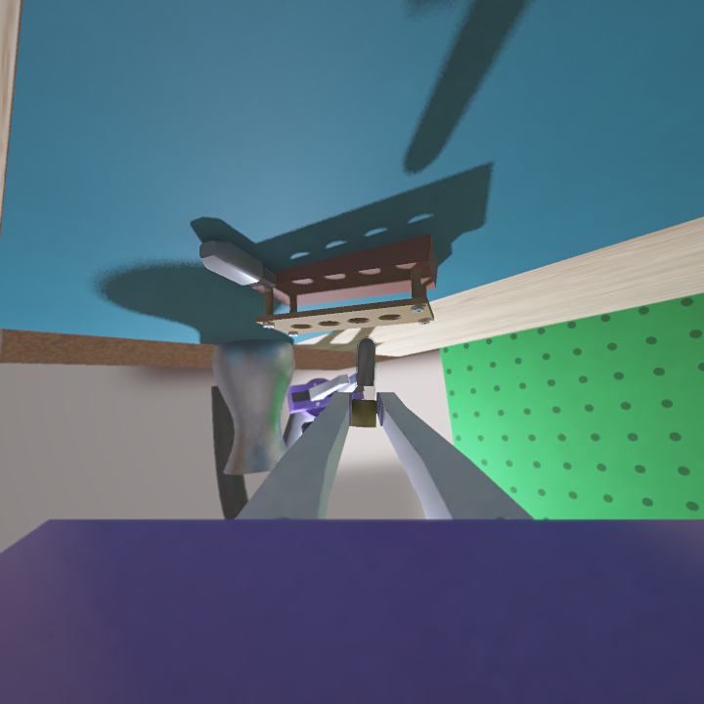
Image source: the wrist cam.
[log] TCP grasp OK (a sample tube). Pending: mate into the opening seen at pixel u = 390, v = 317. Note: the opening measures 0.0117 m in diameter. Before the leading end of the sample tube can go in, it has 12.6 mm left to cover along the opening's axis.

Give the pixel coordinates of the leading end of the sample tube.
(367, 336)
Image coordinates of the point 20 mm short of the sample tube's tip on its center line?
(365, 374)
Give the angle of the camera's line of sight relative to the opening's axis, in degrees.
76.1°
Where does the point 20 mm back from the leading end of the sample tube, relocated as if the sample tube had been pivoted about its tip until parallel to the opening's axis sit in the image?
(368, 374)
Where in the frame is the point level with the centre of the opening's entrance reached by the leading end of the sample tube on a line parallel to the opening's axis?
(366, 313)
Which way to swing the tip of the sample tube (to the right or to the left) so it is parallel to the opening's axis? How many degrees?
left, 4.0°
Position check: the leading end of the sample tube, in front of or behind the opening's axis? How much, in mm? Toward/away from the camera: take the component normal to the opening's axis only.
Can't tell exactly from this view: somewhere between 14 mm in front and 4 mm in front. A closer look or another angle would help.
